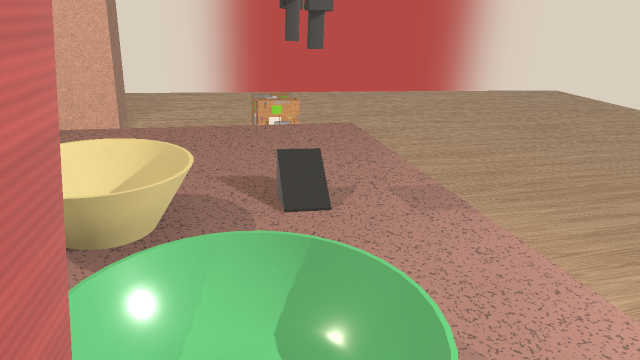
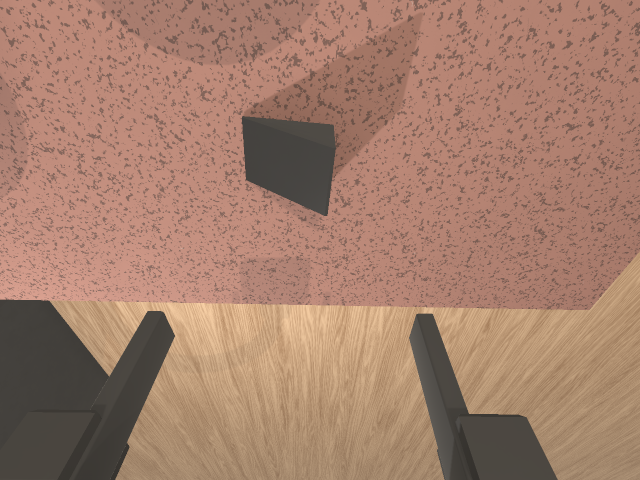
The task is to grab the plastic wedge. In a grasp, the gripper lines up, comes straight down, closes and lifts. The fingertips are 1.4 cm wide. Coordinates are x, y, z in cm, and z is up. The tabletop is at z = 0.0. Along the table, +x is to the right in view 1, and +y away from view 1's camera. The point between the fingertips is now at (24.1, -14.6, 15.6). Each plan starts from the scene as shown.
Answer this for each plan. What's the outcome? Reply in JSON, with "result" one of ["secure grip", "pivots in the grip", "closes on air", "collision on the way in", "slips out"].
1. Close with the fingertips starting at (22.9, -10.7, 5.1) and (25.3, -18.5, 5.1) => {"result": "closes on air"}
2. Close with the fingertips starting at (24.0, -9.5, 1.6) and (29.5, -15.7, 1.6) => {"result": "slips out"}
